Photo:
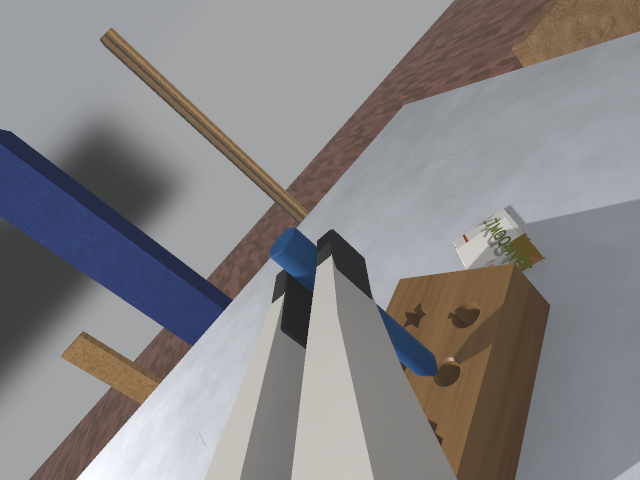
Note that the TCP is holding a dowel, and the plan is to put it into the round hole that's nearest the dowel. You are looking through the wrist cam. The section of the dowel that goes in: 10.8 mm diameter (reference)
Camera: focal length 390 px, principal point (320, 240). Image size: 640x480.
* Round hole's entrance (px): (447, 371)
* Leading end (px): (433, 371)
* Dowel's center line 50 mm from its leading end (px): (352, 302)
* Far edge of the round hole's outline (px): (439, 365)
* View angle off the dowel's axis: 46°
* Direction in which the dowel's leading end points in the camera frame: [0.70, 0.63, 0.35]
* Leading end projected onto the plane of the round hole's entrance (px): (439, 376)
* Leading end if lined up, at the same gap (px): (441, 366)
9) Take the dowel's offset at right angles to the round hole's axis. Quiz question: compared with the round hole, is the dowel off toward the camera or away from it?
Away from it
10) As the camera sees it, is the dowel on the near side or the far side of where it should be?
the far side
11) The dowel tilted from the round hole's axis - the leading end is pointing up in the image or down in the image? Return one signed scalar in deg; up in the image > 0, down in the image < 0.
0
